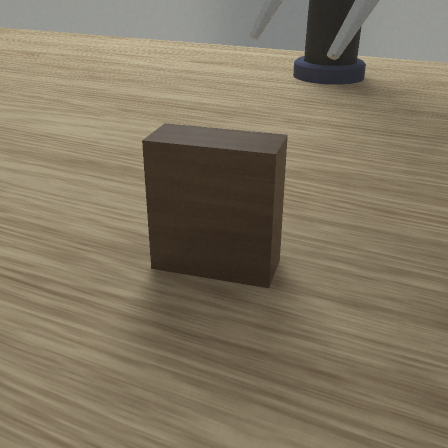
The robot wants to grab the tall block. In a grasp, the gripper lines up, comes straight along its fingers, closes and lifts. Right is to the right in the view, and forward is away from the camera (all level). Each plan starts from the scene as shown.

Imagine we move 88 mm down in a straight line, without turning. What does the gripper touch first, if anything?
Nothing

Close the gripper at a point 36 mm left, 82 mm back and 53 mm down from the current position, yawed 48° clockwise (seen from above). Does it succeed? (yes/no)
yes

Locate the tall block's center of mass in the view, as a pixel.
[216, 204]

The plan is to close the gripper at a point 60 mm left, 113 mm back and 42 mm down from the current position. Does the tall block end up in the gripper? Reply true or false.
false

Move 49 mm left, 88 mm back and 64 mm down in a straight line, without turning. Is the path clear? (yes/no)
no

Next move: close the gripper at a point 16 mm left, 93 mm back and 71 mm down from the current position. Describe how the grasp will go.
It slips out as the fingers close.
